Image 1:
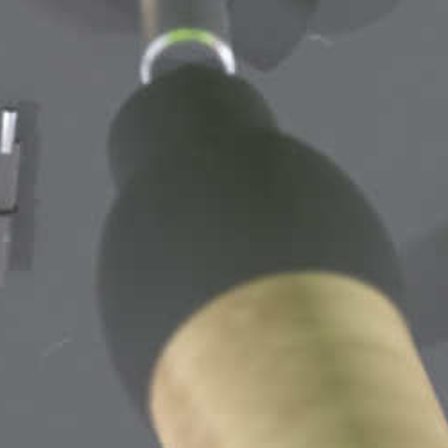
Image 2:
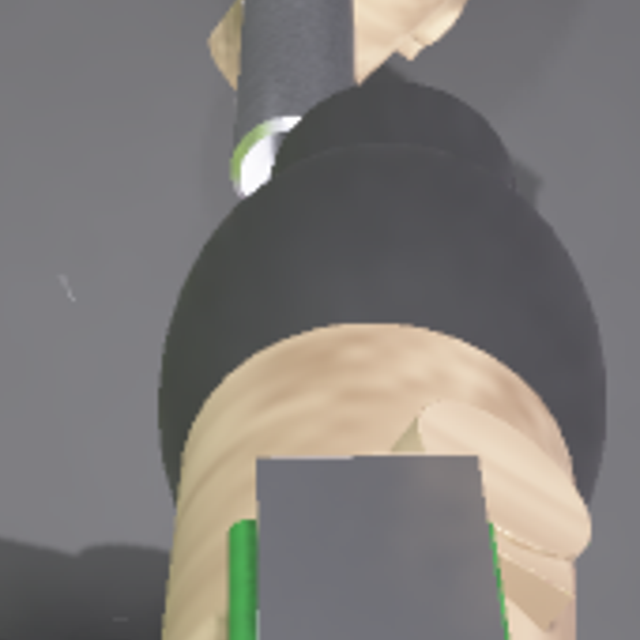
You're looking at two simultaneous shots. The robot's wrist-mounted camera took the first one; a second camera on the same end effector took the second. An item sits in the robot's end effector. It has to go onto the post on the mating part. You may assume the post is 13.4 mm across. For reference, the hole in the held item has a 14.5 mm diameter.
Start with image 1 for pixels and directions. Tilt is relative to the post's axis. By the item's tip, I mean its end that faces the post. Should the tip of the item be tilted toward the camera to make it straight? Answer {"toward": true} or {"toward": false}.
{"toward": true}
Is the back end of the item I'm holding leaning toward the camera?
Yes.
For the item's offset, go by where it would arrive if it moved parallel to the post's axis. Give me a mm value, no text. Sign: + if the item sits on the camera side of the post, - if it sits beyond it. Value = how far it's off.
-9.9
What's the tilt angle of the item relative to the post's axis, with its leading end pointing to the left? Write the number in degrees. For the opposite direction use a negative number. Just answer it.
9
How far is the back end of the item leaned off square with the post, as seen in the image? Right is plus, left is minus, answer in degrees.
9°
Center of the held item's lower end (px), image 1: (192, 144)
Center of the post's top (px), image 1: (188, 74)
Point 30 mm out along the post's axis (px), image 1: (197, 195)
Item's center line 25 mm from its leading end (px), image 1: (228, 237)
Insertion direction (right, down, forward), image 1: [-0.10, -0.60, 0.79]
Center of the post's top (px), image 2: (295, 177)
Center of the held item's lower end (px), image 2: (391, 195)
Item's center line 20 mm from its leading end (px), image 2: (386, 285)
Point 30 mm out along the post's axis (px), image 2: (291, 355)
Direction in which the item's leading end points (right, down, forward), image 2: [0.10, -0.42, 0.90]
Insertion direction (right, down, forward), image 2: [0.04, -0.55, 0.83]
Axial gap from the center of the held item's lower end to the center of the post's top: 3.3 mm
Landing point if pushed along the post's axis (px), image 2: (390, 178)
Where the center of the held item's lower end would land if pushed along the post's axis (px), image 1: (191, 132)
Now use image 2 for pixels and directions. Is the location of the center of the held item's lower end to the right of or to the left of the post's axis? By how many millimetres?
Right, 9.9 mm
